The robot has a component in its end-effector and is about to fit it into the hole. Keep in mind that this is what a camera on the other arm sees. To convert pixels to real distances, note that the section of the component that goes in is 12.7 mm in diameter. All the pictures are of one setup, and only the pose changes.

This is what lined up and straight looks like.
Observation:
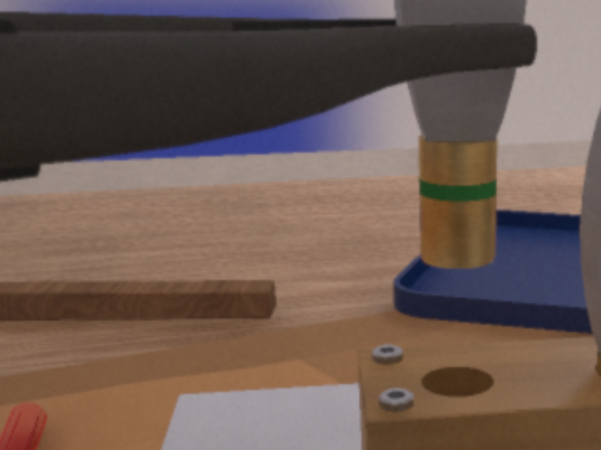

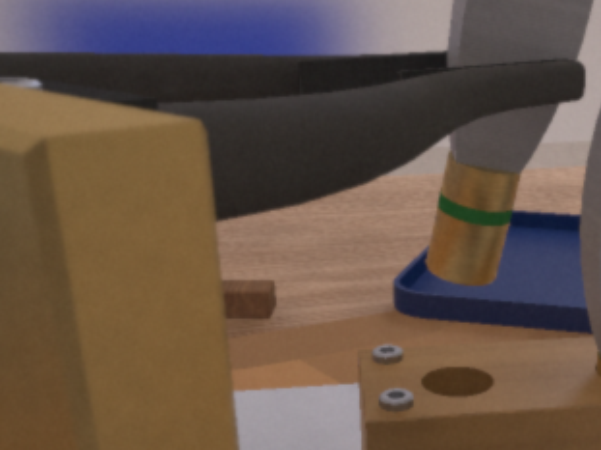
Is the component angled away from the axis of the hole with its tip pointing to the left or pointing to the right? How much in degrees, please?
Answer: Left, 12°

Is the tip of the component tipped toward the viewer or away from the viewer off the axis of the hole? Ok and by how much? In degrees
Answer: Away, 5°

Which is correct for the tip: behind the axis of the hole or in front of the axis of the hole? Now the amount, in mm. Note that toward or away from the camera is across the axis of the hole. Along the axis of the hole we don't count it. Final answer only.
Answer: Behind, 5.7 mm

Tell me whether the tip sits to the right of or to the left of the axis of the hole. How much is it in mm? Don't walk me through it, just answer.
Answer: Right, 0.5 mm
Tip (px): (460, 271)
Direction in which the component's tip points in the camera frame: [-0.22, 0.87, 0.43]

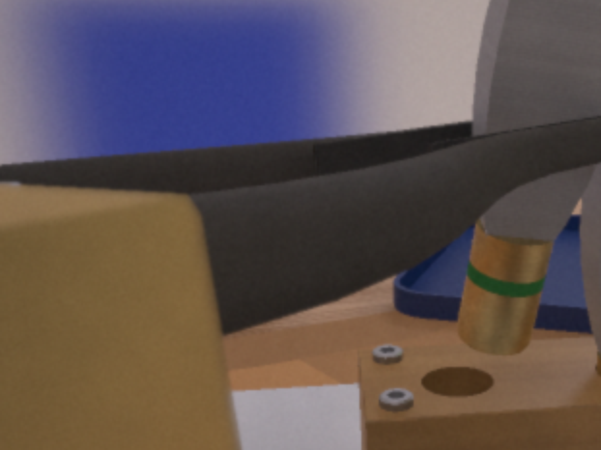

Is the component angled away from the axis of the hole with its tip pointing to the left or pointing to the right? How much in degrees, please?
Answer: Left, 9°

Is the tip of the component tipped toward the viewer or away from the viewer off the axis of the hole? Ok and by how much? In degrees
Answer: Away, 8°

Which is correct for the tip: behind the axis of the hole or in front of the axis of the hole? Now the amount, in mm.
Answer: In front, 4.7 mm

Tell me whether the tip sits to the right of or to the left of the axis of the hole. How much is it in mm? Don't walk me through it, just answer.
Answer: Right, 6.1 mm
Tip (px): (492, 336)
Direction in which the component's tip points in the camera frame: [-0.18, 0.85, 0.50]

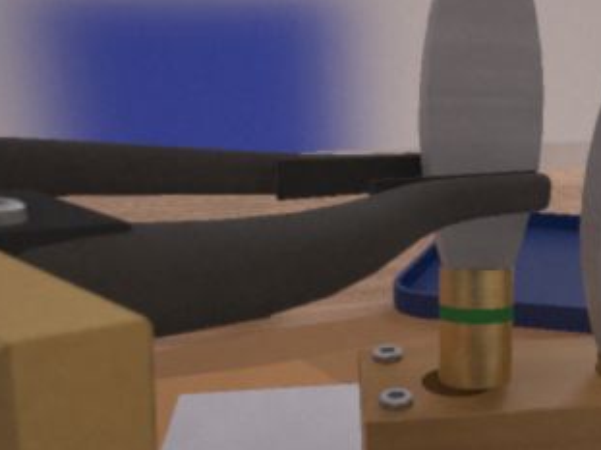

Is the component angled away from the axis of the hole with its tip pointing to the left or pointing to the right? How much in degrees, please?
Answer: 0°

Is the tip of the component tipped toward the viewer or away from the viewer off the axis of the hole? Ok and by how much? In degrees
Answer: Toward, 11°

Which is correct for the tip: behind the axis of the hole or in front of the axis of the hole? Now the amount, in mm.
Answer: In front, 2.8 mm

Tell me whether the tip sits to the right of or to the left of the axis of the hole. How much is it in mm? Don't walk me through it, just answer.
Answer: Right, 3.1 mm
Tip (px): (475, 381)
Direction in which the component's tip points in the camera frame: [-0.02, 0.98, 0.18]
